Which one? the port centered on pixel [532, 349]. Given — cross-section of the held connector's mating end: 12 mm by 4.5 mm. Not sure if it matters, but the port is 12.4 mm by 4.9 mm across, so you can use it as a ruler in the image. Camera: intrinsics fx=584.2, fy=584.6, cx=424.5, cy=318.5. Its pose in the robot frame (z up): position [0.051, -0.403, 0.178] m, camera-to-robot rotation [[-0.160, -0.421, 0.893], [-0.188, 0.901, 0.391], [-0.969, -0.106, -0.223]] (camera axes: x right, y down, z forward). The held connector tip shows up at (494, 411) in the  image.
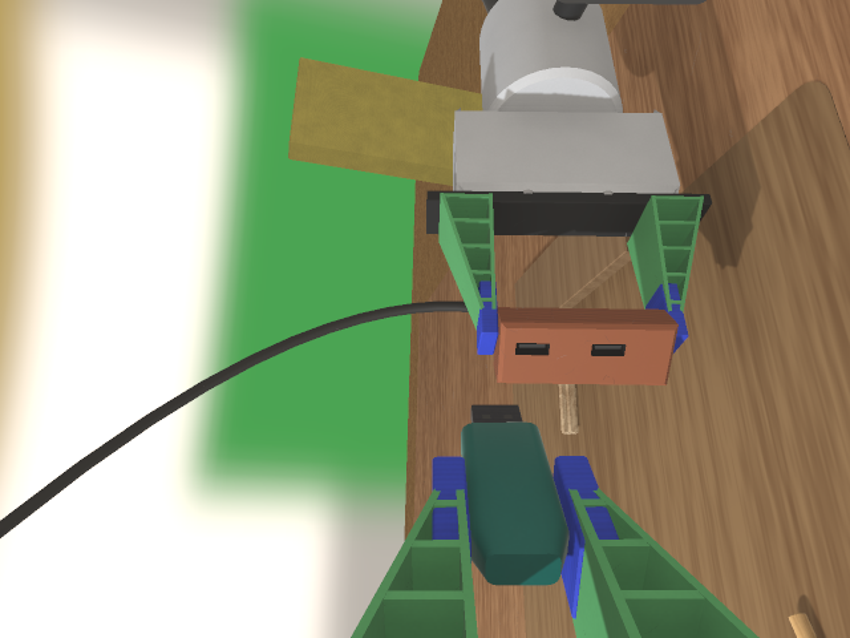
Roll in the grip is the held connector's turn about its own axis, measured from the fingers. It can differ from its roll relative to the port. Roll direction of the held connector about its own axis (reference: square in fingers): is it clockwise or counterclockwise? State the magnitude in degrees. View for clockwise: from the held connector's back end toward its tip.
0°

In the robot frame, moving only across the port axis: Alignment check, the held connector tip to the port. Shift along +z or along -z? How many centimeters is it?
-z, 2.30 cm

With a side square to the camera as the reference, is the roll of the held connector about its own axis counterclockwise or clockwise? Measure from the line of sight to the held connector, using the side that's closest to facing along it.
Clockwise

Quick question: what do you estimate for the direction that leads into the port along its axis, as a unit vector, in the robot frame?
[0.98, 0.00, -0.17]

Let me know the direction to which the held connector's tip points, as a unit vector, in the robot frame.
[0.98, 0.00, -0.17]

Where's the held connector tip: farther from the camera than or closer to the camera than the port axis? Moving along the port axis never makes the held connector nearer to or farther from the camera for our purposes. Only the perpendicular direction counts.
Closer

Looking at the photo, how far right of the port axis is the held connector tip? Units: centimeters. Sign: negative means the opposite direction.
-1.59

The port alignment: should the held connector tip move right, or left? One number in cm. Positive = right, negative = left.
1.59

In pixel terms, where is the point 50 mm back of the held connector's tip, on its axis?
(522, 565)

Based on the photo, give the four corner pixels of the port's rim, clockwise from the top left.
(516, 342), (550, 343), (548, 355), (515, 354)

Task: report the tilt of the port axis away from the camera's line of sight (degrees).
28°

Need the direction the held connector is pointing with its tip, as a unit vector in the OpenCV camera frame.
[0.01, -0.40, 0.92]

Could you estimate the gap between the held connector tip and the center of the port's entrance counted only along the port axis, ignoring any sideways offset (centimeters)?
6.53 cm

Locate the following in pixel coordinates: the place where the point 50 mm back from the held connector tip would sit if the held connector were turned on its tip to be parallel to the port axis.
(522, 565)

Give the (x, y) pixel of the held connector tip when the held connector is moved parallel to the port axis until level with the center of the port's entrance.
(476, 312)
